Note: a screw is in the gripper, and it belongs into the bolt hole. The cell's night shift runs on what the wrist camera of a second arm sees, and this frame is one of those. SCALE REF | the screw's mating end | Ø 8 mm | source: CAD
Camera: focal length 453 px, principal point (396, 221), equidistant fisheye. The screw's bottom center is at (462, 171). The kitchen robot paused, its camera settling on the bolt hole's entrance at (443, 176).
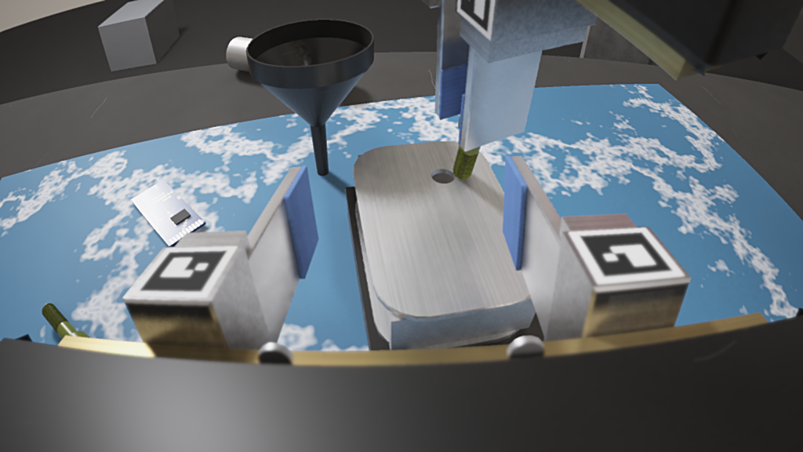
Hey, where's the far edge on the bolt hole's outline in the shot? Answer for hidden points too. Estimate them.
(444, 169)

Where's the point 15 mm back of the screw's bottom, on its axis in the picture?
(468, 150)

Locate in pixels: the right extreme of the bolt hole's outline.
(454, 177)

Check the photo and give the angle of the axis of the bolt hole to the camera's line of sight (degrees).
51.4 degrees

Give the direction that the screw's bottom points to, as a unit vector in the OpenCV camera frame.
[-0.03, 0.42, 0.91]

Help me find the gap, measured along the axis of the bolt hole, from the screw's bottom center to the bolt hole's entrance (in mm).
1 mm

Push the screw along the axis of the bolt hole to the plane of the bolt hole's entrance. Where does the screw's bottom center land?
(461, 174)

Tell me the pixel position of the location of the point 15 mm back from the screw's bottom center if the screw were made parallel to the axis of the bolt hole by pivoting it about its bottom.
(466, 140)

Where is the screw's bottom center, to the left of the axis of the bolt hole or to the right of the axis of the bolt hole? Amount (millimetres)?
Right, 7 mm

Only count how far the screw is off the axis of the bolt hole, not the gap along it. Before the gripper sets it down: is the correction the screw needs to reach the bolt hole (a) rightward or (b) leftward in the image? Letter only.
b

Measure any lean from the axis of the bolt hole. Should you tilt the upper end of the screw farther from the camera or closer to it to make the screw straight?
farther

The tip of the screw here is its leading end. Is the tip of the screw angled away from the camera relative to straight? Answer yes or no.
yes

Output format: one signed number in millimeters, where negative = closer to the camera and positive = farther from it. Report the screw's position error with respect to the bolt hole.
3

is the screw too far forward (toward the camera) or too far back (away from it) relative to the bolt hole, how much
too far back, 3 mm
